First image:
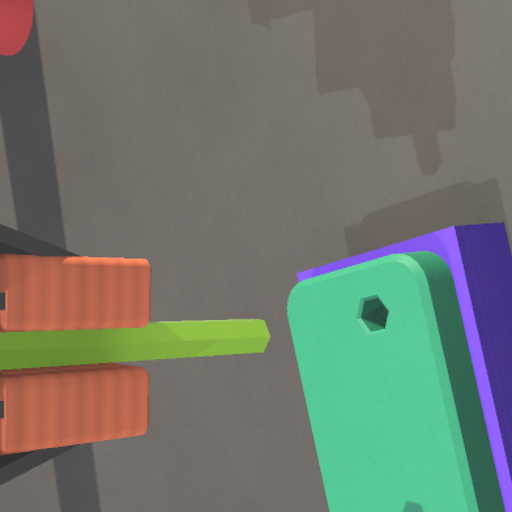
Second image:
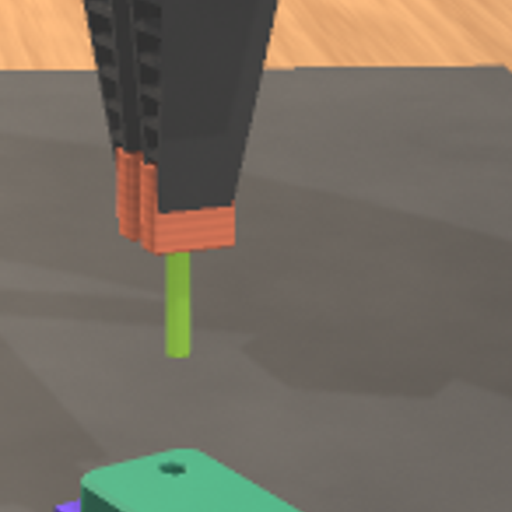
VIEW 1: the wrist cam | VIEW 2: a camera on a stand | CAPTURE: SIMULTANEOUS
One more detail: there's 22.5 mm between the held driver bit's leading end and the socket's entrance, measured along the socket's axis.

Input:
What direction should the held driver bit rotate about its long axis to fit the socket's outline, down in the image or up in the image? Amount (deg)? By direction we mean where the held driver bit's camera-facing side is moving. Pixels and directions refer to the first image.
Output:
Up, 13°
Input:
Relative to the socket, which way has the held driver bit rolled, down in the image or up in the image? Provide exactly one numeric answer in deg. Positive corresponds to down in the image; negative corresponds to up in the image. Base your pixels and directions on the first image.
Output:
+13
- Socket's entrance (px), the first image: (372, 315)
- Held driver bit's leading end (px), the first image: (259, 335)
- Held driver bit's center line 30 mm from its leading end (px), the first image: (35, 346)
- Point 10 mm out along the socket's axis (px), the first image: (326, 323)
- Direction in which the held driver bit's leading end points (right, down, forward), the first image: [0.67, -0.01, 0.75]
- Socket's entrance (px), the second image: (173, 468)
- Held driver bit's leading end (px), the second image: (179, 355)
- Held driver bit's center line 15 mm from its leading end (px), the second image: (178, 275)
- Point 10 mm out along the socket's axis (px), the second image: (176, 418)
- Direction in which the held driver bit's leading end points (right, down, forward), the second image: [0.02, 0.94, 0.34]
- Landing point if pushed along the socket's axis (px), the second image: (172, 467)
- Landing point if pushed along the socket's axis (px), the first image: (372, 314)
